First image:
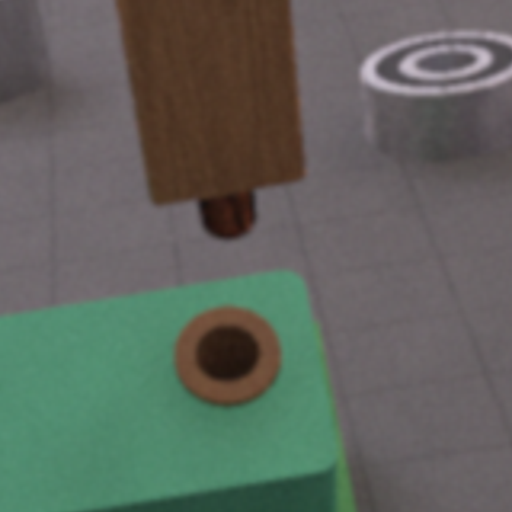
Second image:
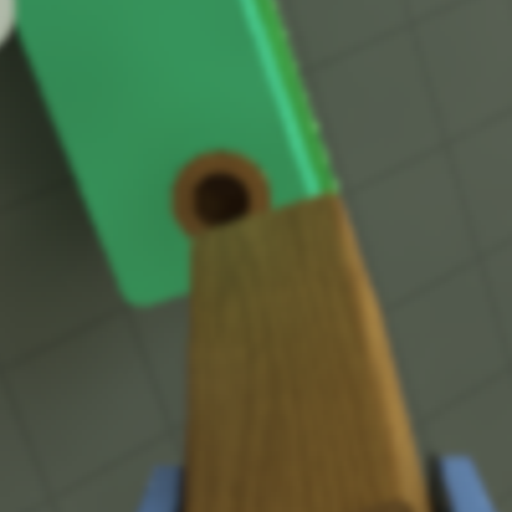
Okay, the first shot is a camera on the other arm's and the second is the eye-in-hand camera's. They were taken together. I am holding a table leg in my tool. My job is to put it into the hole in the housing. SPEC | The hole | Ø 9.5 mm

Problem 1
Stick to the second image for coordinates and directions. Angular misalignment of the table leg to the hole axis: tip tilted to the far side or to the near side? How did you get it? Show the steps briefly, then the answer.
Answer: If it were straight, the table leg would be seen about 19° from end-on
It's seen about 17° from end-on
Its rear end leans 19 - 17 = 2° to the near side, so its tip points to the far side
So: far side
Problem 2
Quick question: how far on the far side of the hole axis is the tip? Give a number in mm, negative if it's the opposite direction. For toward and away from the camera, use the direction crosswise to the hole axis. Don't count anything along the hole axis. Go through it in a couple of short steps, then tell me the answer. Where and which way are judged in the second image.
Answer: The second image: tip at (281, 241), hole at (220, 201)
The first image: tip at (228, 218), hole at (227, 353)
Let g be the gap along the axis, d the offset away from the second image's camera, and s the offset to the right in the second image
s ≈ 9.4 mm
In the second image it looks 4.4 mm out along the axis: 0.31 g + 0.95 d - 0.06 s = 4.4
In the first image it looks 17.8 mm out along the axis: 0.5 g - 0.29 d + 0.82 s = 17.8
Solving: g = 19.5 mm, d = -1.1 mm
So: -1.1
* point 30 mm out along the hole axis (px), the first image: (215, 235)
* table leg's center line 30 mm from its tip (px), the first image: (208, 66)
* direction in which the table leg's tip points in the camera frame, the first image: [0.05, 0.34, 0.94]
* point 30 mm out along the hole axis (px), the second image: (211, 268)
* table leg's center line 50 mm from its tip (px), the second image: (298, 378)
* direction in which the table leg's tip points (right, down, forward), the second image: [-0.02, -0.27, 0.96]
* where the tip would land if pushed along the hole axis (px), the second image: (282, 199)
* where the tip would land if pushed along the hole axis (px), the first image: (235, 295)
